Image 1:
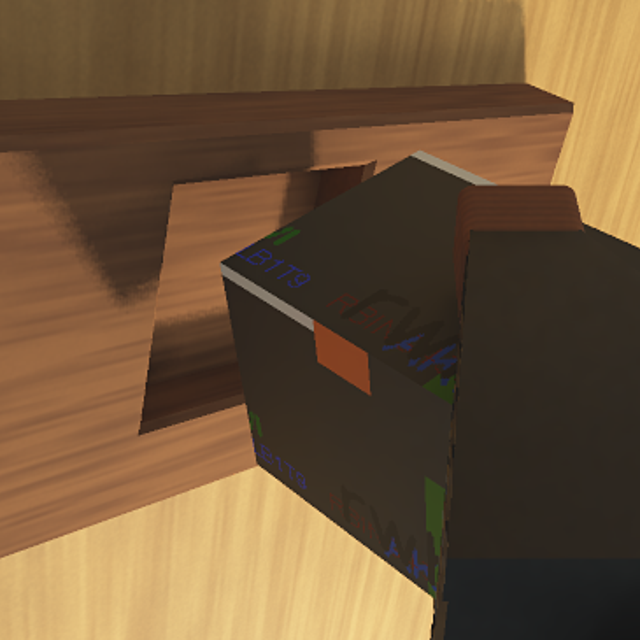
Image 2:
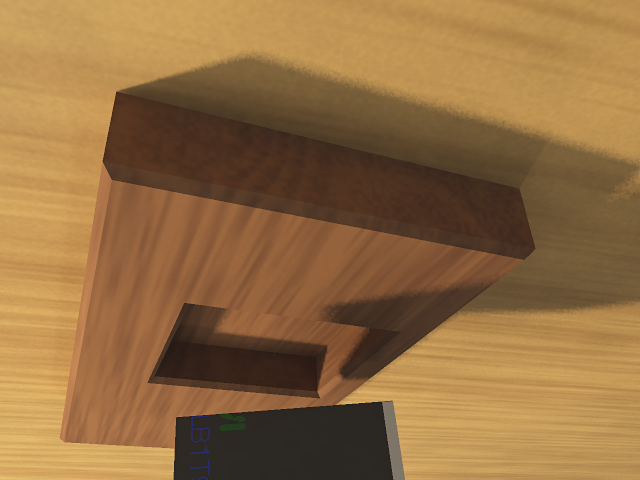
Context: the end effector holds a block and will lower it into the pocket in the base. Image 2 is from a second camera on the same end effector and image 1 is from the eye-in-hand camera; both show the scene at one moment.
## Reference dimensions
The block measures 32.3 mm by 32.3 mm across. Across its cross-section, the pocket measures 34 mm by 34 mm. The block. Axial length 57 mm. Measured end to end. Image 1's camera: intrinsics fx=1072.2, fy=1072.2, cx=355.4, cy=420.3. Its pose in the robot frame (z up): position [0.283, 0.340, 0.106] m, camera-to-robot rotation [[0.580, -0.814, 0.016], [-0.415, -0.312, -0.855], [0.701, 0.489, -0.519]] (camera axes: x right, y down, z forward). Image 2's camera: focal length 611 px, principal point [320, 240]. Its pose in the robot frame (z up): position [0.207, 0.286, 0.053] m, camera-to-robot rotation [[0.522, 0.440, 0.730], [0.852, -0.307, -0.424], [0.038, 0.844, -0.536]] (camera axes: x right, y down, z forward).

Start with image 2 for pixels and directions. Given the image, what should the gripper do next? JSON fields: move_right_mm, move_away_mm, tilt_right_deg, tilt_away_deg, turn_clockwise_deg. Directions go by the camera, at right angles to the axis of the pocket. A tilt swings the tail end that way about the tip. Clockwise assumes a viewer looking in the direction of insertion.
{"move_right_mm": -4.1, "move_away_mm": -1.3, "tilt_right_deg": -3, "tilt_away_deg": 1, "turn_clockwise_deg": 20}
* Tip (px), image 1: [335, 310]
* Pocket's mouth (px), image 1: [260, 294]
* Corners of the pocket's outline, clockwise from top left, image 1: [179, 188], [370, 167], [321, 374], [145, 427]
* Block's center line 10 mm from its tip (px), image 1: [390, 343]
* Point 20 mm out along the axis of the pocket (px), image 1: [362, 361]
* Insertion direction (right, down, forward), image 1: [-0.70, -0.49, 0.52]
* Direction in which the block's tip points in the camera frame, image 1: [-0.69, -0.46, 0.56]
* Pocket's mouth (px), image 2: [264, 359]
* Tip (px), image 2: [287, 438]
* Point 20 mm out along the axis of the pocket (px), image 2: [263, 475]
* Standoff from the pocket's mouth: 1.38 cm
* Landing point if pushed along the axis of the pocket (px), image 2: [287, 361]
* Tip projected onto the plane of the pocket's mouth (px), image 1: [265, 266]
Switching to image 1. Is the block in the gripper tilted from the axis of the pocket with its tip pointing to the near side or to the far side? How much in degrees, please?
3 degrees to the far side
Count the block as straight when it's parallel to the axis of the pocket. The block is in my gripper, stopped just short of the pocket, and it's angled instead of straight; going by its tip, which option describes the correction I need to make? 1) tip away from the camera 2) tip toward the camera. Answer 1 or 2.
2
